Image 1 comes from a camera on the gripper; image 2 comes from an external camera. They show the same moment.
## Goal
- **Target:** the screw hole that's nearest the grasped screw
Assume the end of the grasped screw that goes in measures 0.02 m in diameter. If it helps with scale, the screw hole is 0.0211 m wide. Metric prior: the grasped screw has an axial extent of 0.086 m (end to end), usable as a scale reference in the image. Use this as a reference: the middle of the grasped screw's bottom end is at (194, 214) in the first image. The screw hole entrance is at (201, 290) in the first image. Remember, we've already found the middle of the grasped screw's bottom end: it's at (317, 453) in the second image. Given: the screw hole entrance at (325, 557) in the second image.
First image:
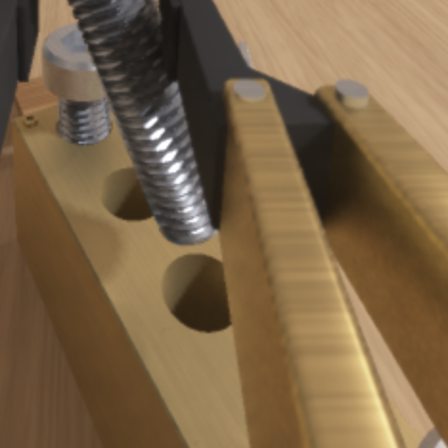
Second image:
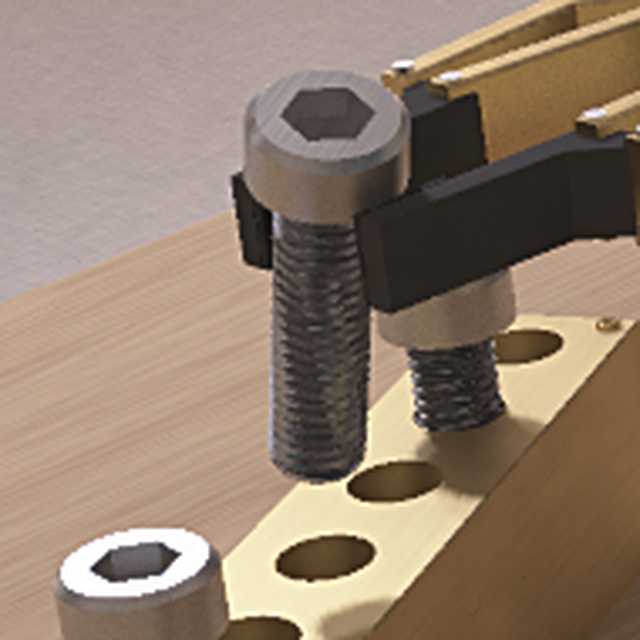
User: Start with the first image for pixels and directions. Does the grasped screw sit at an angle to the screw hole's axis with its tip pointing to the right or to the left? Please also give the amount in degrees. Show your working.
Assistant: Tip at (194, 214)
50 mm back along its center line: (127, 40)
If it were straight, that would be at (205, 36)
The difference has a component of 78.2 px to the left
At about 4.28 px/mm, that's 78.2 / 4.28 = 18.3 mm
Its rear end leans asin(18.3 / 50) = 21° that way, so its tip points to the right
=> 21° right

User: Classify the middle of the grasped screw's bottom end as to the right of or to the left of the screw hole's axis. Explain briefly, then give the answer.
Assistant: Tip at (194, 214), screw hole at (201, 290)
Gap along the axis ≈ 24.5 mm
Pushed straight in, it lands at (190, 289)
Its miss has a component of 11.7 px to the left
Scale that way ≈ 3.9 px/mm
Offset = 11.7 / 3.9 = 3.0 mm
=> Left
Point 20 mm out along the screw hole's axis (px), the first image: (205, 228)
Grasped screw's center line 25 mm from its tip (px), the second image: (320, 360)
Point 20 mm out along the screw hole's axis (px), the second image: (311, 469)
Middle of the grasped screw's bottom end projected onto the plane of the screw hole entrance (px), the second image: (333, 562)

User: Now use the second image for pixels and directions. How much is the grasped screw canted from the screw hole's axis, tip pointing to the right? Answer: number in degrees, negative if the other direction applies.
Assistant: -8
